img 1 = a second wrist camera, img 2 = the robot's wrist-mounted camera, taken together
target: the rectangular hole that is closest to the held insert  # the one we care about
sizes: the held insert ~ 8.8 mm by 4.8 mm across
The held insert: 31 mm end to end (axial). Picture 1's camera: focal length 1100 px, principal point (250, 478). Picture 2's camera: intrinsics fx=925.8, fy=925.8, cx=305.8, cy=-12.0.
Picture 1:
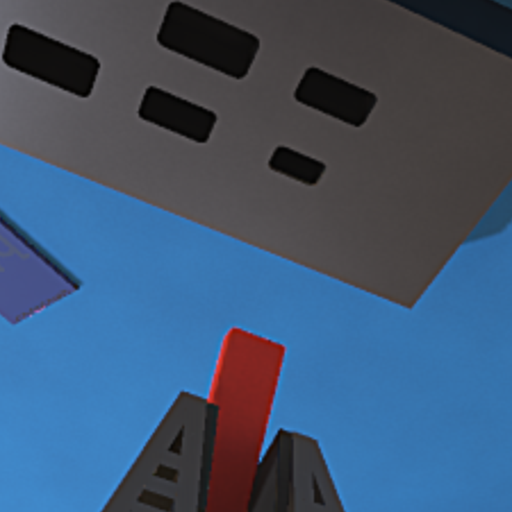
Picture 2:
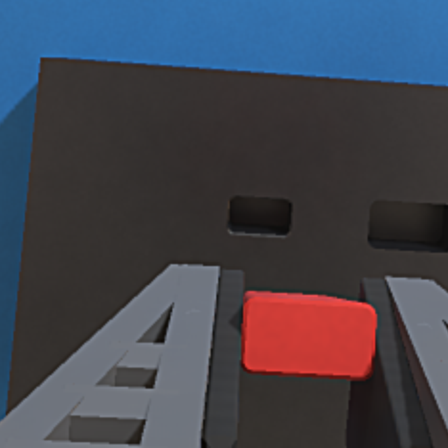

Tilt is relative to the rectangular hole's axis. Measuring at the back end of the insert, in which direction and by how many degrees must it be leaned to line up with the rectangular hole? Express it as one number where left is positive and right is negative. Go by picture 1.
-3.1°
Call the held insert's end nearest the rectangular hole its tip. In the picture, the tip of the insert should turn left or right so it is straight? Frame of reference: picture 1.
left
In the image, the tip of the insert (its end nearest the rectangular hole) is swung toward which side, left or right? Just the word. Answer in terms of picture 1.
right
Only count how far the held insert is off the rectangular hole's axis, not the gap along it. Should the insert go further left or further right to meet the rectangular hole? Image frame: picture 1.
right
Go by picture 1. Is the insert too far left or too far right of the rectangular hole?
left
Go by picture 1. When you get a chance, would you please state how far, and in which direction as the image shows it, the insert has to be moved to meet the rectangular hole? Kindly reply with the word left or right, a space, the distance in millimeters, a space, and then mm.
right 1.5 mm
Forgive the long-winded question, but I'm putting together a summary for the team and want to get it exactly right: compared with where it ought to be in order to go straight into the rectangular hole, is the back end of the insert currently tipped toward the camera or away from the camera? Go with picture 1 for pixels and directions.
Away
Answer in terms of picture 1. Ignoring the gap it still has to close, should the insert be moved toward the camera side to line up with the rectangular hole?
No
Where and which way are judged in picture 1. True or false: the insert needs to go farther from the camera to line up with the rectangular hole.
True
